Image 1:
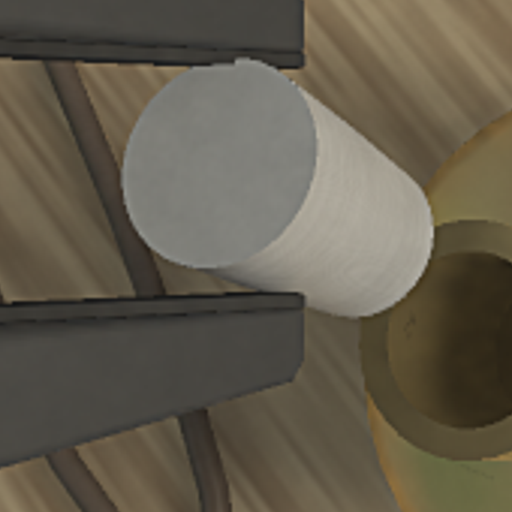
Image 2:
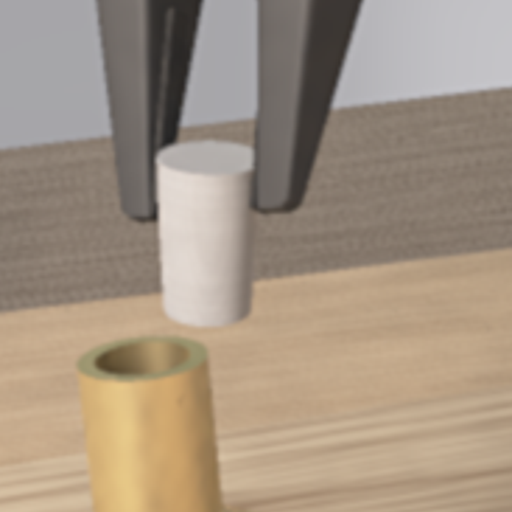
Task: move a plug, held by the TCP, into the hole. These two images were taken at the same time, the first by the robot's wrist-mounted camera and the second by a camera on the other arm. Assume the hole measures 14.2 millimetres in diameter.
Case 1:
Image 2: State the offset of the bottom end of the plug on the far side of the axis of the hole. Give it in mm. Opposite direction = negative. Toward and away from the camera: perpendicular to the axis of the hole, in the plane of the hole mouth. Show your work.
Image 2: tip at (207, 309), hole at (142, 358)
Image 1: tip at (359, 238), hole at (467, 339)
Let g be the gap along the axis, d the offset away from image 2's camera, and s the offset to the right in image 2
s ≈ 10.2 mm
In image 2 it looks 6.0 mm out along the axis: 0.94 g + 0.33 d - 0.01 s = 6.0
In image 1 it looks -6.8 mm across the axis (down is positive): 0.63 d - 0.78 s = -6.8
Solving: g = 5.8 mm, d = 1.8 mm
So: 1.8
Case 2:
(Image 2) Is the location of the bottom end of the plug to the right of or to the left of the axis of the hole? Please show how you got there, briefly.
Tip at (207, 309), hole at (142, 358)
Gap along the axis ≈ 5.8 mm
Pushed straight in, it lands at (211, 346)
Its miss has a component of 70.2 px to the right
Scale that way ≈ 6.87 px/mm
Offset = 70.2 / 6.87 = 10.2 mm
So: Right
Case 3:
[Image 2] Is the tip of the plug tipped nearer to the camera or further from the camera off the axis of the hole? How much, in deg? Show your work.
If it were straight, the plug would be seen about 72° from end-on
It's seen about 67° from end-on
Its tail end leans 72 - 67 = 5° nearer to the camera, so its tip points further from the camera
So: Further, 5°
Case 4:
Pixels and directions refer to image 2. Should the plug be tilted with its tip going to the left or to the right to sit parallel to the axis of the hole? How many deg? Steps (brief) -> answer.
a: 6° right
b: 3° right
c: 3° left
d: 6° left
Tip at (207, 309)
20 mm back along its center line: (209, 178)
If it were straight, that would be at (195, 175)
The difference has a component of 13.9 px to the right
At about 7.07 px/mm, that's 13.9 / 7.07 = 2.0 mm
Its tail end leans asin(2.0 / 20) = 6° that way, so its tip points to the left
So: a
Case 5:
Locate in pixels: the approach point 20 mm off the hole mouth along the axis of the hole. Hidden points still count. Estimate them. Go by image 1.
(355, 325)
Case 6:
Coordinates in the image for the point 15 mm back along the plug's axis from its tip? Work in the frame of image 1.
(272, 191)
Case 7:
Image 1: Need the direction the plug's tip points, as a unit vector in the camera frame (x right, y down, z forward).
[0.32, 0.25, 0.91]
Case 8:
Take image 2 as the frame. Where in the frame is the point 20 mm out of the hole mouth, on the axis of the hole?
(127, 225)
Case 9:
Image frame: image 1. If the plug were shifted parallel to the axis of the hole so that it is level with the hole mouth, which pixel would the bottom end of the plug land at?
(390, 245)
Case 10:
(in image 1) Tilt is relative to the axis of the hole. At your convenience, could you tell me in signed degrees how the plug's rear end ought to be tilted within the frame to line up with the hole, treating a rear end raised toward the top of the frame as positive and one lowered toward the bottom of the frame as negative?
-8°
